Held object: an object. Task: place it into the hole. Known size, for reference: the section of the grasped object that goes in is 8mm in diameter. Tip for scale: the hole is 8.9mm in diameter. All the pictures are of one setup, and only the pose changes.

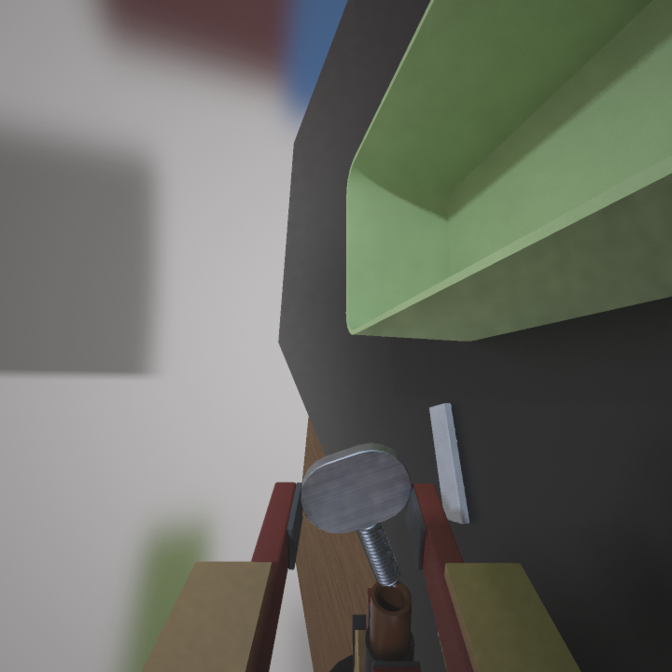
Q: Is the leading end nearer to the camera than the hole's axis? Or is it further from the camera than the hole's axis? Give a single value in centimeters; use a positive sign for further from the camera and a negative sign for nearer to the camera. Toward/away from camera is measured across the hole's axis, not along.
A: 0.30

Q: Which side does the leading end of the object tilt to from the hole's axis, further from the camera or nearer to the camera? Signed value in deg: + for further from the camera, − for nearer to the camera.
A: 4
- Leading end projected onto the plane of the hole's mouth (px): (388, 587)
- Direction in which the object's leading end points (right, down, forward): [0.34, 0.93, 0.14]

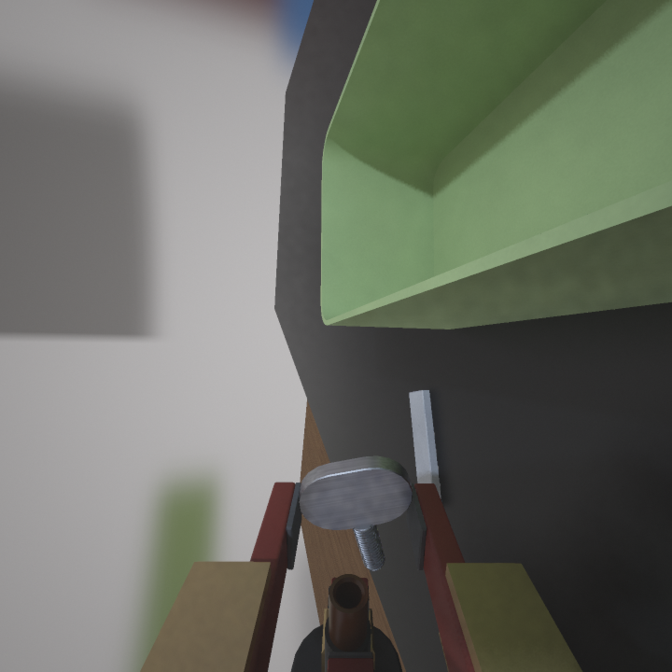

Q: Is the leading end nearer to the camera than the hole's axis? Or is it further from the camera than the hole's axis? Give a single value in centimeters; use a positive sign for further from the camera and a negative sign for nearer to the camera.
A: 0.82

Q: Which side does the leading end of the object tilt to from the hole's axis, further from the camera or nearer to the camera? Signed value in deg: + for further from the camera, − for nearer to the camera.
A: 12
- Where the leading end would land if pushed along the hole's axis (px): (373, 571)
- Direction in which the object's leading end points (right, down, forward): [0.21, 0.89, 0.41]

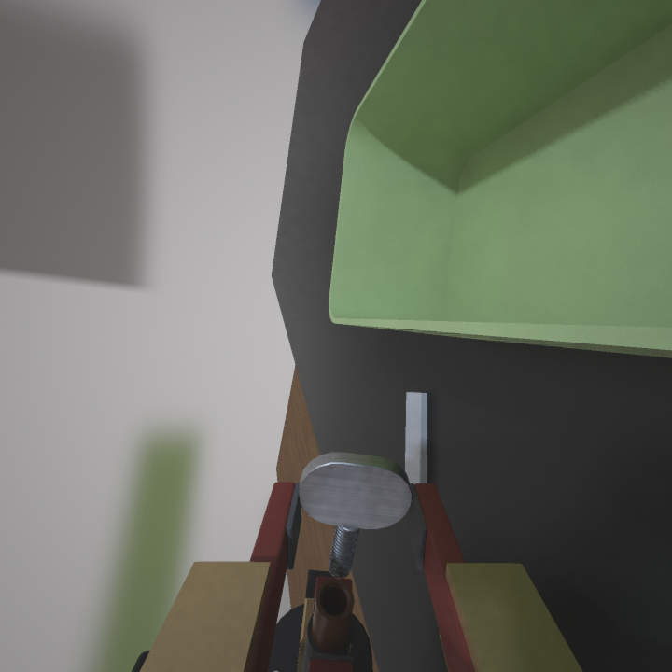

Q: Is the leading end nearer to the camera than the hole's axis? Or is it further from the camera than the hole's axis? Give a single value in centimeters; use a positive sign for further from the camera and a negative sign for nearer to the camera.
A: 0.44
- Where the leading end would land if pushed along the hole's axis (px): (336, 585)
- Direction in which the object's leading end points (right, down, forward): [-0.16, 0.93, 0.32]

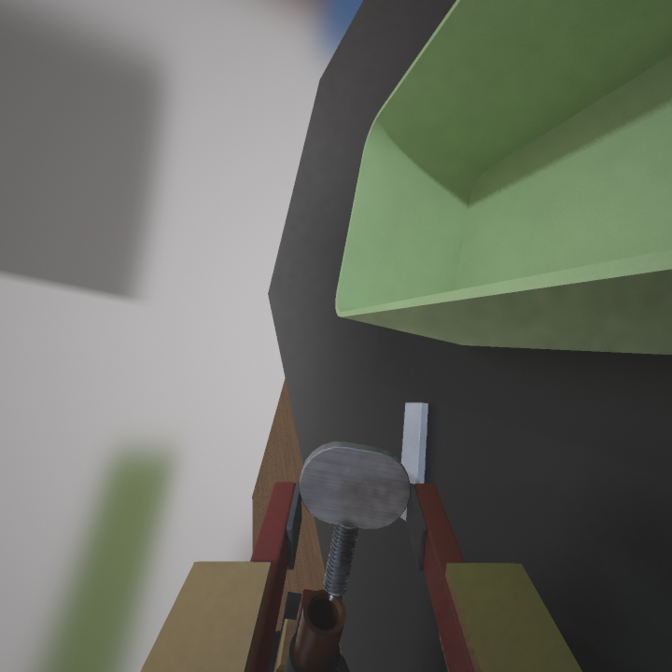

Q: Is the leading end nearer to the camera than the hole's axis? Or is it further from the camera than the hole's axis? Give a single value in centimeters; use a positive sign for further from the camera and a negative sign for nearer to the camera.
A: 0.71

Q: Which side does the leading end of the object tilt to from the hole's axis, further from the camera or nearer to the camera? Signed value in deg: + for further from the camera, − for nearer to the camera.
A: -12
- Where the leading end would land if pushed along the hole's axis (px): (333, 590)
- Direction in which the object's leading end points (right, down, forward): [-0.19, 0.98, 0.02]

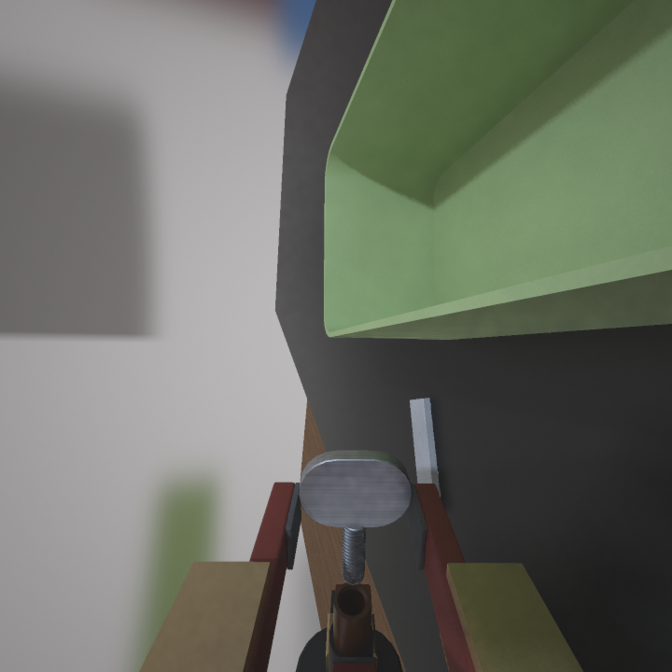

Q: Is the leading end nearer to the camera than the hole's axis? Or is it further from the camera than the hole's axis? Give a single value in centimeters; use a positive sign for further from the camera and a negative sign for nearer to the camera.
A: 0.00

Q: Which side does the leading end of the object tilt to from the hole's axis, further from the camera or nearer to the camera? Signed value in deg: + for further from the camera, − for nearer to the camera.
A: 0
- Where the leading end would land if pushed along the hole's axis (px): (352, 599)
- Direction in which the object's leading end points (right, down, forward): [-0.02, 0.97, 0.24]

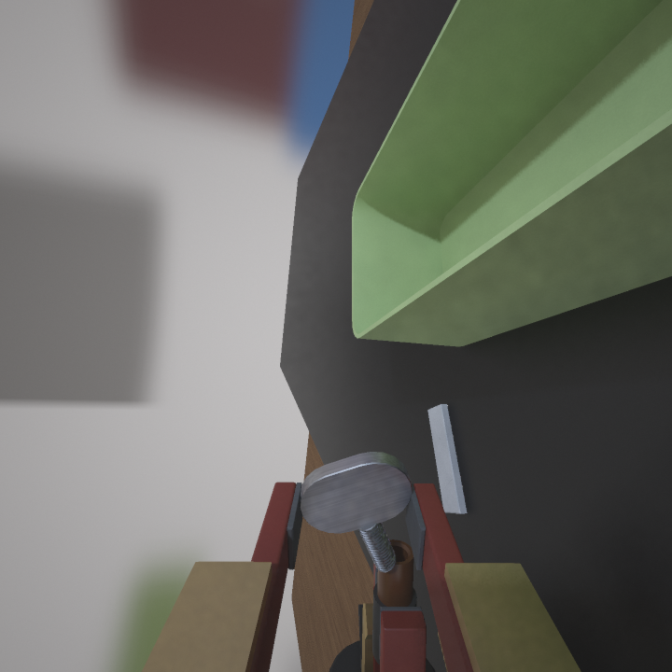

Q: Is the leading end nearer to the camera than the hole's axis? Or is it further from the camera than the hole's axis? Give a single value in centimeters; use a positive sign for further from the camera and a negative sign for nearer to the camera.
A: -0.79

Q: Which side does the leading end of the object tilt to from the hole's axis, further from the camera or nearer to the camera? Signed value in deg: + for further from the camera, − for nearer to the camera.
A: 22
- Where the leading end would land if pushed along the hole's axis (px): (385, 566)
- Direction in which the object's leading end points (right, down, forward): [0.32, 0.87, 0.36]

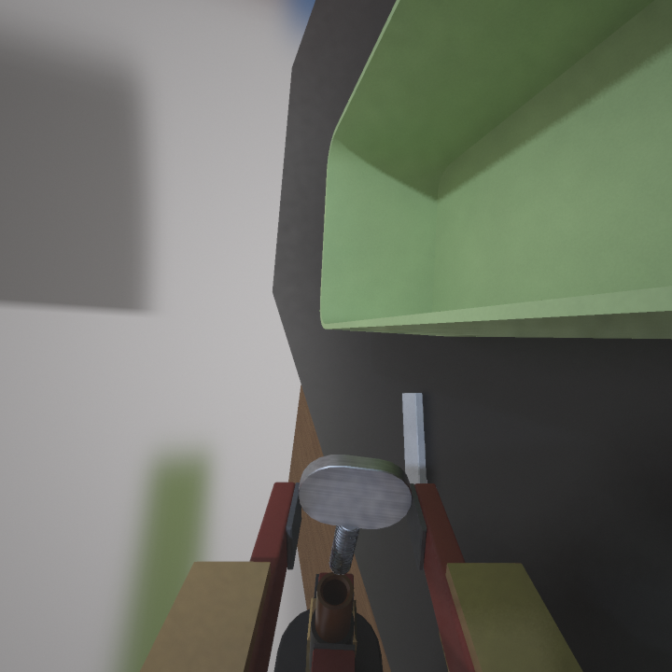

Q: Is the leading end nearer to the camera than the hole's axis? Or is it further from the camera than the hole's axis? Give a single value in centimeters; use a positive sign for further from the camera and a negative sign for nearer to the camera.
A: 0.11

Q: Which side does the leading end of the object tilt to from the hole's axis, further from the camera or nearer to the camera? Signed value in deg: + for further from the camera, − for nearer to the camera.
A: 5
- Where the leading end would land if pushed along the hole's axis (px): (338, 587)
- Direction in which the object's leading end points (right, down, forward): [-0.15, 0.92, 0.37]

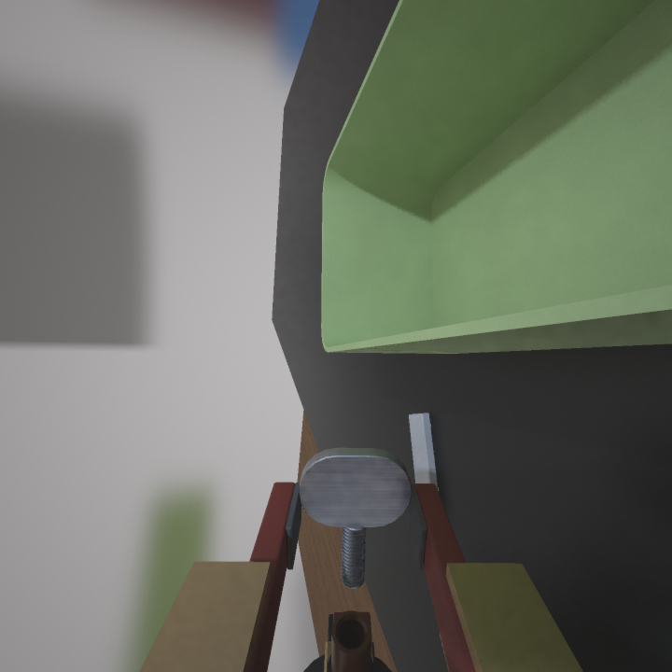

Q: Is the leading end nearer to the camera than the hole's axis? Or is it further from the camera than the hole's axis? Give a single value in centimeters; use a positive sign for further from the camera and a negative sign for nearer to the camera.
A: 0.43

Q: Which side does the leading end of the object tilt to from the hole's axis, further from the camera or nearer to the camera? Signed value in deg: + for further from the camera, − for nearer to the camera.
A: -3
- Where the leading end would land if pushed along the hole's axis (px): (351, 617)
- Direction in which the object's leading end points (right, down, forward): [-0.02, 0.98, 0.17]
